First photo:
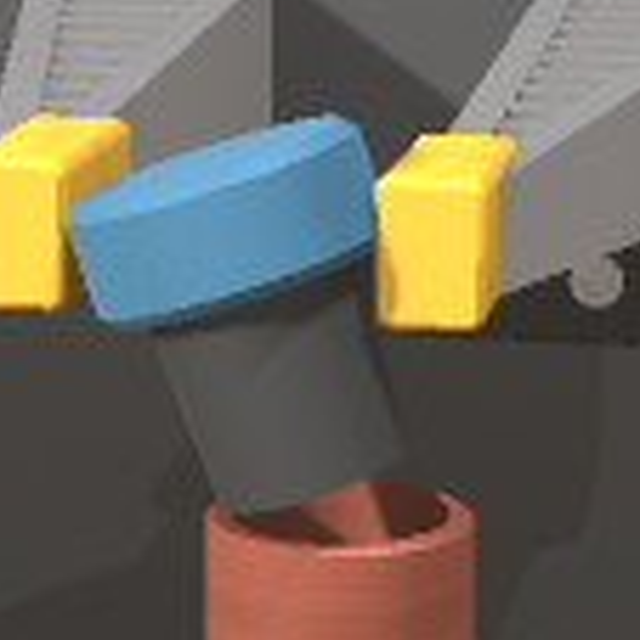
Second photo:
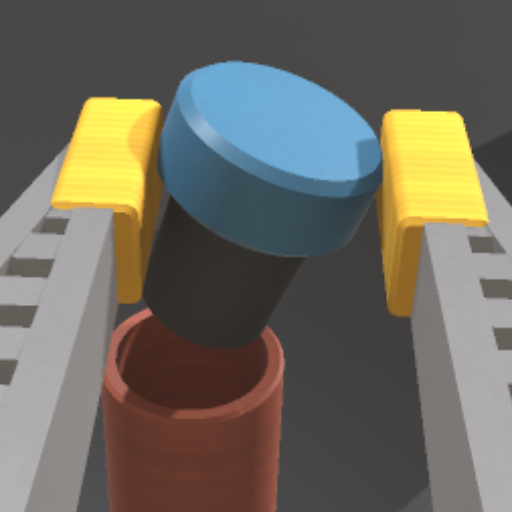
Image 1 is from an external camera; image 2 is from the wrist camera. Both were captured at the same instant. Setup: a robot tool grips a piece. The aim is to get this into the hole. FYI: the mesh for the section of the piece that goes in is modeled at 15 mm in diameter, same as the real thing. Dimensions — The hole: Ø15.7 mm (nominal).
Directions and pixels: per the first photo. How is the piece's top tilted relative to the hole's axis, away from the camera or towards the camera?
away

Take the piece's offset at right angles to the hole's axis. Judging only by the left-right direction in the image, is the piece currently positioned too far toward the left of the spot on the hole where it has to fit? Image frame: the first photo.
Yes

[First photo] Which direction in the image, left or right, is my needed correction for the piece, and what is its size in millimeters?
Right, 2 mm

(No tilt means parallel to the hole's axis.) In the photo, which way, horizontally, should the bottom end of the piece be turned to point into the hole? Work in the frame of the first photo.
Left

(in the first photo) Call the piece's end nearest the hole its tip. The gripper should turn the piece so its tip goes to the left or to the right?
So the tip goes to the left.

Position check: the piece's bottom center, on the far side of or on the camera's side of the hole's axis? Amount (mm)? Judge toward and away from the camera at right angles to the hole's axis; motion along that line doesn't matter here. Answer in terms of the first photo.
camera's side, 4 mm

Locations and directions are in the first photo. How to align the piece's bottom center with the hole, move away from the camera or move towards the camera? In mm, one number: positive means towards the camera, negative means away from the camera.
-4
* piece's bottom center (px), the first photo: (316, 477)
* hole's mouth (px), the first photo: (340, 512)
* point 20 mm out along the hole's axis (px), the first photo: (342, 238)
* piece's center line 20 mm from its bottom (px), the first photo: (223, 207)
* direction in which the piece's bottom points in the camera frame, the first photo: [0.30, 0.93, 0.21]
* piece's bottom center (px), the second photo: (204, 301)
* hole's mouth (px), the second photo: (192, 355)
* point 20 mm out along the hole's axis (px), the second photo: (191, 192)
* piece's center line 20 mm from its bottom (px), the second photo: (274, 147)
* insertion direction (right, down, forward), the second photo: [-0.02, 0.84, 0.55]
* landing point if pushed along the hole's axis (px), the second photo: (204, 328)
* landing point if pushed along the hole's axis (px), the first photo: (316, 528)

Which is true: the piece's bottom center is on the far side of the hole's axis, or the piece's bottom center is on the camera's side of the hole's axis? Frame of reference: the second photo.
far side

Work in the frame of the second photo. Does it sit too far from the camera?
Yes.

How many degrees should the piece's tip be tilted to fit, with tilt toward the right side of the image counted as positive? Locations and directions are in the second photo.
19°

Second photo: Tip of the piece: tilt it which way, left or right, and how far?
19° to the right
